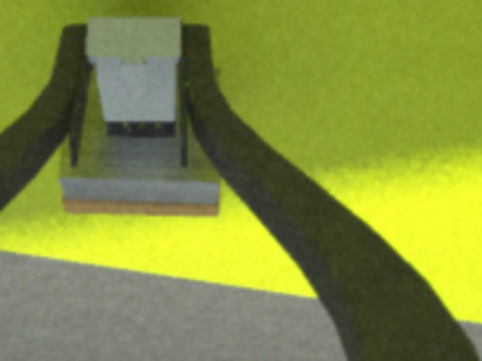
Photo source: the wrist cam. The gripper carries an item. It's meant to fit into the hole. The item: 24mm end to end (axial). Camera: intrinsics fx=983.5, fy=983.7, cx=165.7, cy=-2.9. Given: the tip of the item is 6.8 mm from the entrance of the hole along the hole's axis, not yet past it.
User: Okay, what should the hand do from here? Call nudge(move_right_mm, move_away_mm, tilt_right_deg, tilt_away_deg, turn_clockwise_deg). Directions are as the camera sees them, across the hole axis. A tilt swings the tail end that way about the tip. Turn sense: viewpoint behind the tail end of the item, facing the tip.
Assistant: nudge(0.0, 0.1, 0, 0, 2)
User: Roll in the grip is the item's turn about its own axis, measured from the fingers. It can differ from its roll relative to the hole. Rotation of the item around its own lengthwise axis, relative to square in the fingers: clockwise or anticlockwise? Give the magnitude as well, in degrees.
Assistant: 0°
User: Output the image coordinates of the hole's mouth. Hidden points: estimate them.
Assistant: (141, 121)
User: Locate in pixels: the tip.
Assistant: (139, 106)
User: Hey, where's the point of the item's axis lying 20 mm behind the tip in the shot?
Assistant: (135, 50)
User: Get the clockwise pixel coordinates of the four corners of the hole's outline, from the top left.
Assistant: (108, 104), (176, 106), (175, 138), (106, 136)
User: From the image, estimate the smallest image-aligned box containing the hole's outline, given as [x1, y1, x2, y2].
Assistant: [106, 104, 176, 138]
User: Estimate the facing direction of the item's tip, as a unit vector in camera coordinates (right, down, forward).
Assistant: [0.01, 0.46, 0.89]
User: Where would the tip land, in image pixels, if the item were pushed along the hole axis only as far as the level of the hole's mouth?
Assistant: (141, 122)
